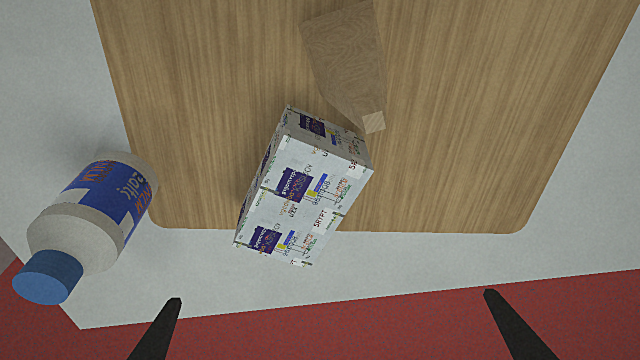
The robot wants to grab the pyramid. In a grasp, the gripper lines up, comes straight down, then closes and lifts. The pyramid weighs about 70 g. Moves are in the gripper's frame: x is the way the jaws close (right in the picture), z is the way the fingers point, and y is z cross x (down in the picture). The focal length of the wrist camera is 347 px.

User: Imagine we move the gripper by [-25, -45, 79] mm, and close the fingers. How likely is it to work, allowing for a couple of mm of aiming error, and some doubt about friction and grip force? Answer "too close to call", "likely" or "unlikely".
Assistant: too close to call

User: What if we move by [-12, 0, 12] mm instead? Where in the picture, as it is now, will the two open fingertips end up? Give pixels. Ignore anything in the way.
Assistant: [158, 273] and [441, 266]

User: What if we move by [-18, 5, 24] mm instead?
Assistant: [154, 259] and [413, 253]

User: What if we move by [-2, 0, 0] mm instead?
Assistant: [173, 300] and [477, 291]

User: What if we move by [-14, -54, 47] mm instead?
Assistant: [147, 99] and [432, 98]

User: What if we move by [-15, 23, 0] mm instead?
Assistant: [153, 339] and [430, 330]

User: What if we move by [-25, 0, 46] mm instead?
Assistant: [153, 215] and [387, 211]

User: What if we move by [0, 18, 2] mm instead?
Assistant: [192, 326] and [469, 317]
